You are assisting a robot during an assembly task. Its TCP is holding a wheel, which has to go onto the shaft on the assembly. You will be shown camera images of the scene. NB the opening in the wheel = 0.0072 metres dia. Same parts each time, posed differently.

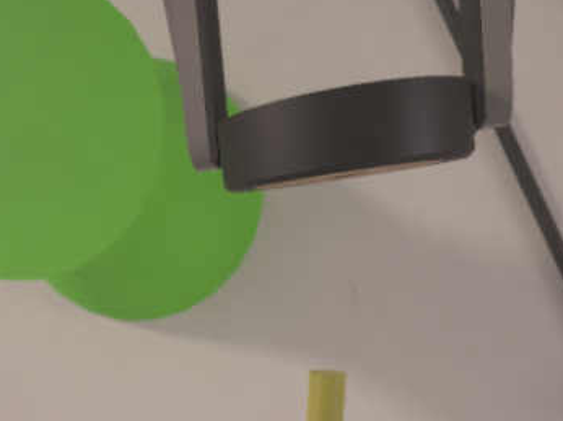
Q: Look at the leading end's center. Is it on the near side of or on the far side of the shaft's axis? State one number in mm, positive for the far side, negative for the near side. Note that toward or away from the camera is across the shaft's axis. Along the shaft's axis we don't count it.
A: 0.8
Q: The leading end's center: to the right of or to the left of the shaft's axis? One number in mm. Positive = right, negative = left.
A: 1.0
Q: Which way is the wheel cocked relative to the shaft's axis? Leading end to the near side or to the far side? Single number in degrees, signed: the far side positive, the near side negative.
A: 6
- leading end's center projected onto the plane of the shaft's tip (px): x=333, y=372

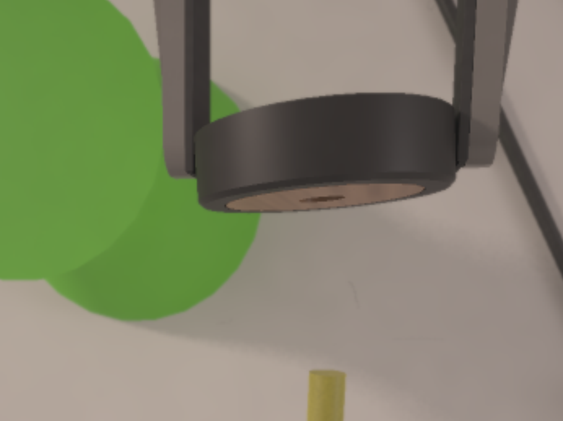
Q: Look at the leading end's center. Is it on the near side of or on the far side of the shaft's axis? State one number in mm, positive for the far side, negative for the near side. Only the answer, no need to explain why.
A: -3.6
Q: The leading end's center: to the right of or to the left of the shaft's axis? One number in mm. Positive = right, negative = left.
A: -2.3
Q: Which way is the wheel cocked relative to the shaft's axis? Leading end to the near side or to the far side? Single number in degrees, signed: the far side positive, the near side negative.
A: 0
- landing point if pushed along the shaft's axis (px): x=313, y=375

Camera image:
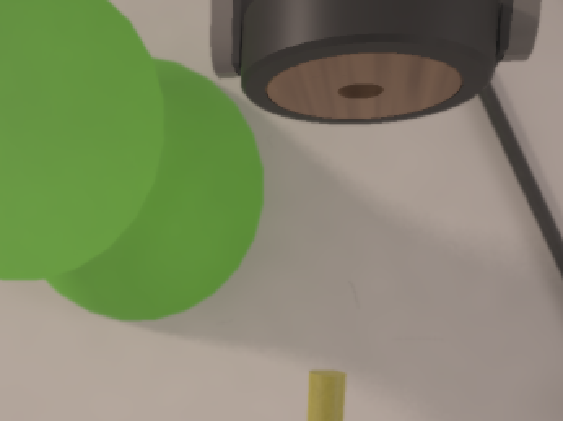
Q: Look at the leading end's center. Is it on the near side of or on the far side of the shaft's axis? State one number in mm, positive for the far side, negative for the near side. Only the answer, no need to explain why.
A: 2.6
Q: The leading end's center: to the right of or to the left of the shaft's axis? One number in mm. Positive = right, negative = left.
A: 2.9
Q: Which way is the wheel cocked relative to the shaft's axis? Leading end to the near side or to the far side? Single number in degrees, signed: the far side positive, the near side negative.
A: -3
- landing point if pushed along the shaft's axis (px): x=345, y=371

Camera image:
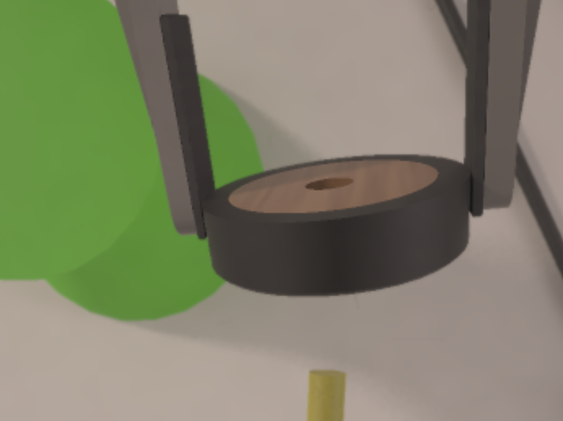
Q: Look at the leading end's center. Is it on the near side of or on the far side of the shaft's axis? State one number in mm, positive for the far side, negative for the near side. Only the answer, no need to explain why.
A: -3.5
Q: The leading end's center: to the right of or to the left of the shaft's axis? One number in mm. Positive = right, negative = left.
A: 0.0
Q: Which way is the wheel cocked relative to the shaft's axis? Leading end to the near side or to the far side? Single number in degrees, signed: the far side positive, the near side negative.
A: 20
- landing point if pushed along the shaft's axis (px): x=327, y=376

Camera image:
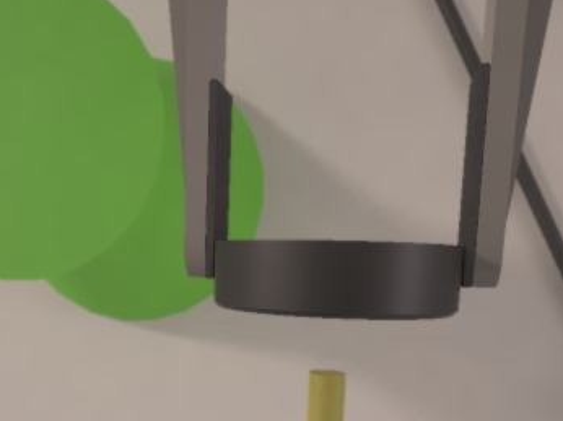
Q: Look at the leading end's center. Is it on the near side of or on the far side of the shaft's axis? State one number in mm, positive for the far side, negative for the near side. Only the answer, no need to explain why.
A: 0.0
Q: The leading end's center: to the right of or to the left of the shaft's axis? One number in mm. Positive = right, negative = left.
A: 0.0
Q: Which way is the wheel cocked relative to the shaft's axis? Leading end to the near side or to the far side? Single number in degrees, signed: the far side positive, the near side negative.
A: 0
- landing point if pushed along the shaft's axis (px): x=327, y=372

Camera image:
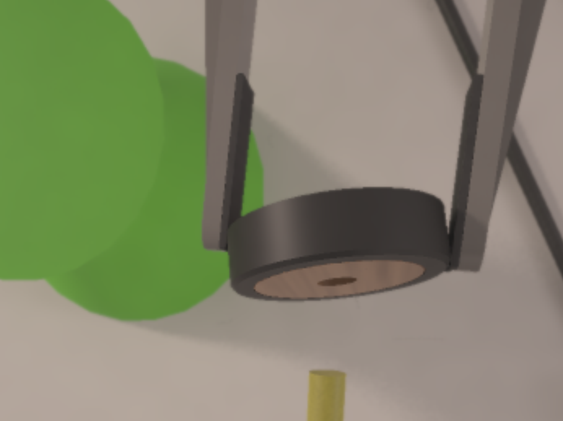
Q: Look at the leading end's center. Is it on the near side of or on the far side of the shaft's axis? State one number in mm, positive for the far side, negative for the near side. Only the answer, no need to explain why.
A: 11.1
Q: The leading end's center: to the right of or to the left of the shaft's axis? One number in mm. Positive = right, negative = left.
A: 0.8
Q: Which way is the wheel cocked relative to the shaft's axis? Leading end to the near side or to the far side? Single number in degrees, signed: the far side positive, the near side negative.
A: -13
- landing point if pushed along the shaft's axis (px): x=332, y=362

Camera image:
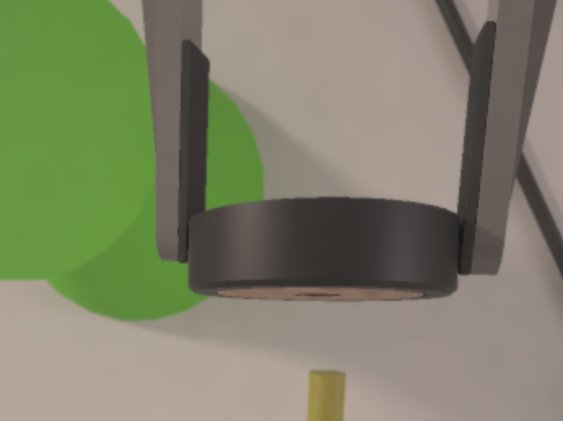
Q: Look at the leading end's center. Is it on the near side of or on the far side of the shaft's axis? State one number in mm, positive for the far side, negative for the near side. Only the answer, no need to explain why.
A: -9.5
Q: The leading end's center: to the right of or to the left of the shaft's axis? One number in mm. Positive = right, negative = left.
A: -2.3
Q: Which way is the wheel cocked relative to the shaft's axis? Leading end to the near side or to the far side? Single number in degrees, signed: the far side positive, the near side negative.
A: -6
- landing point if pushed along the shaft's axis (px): x=312, y=382

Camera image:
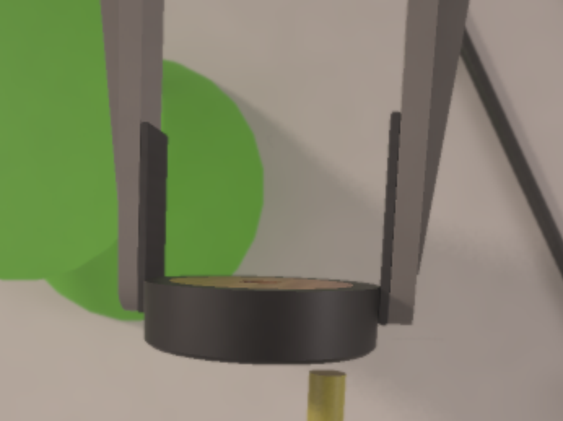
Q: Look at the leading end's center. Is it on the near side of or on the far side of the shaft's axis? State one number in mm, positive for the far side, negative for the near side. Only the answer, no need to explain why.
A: 0.8
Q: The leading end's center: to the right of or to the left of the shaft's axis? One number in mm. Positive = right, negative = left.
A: -11.9
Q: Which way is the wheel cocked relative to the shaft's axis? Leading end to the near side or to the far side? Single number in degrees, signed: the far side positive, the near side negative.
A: 2
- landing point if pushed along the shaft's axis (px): x=257, y=368
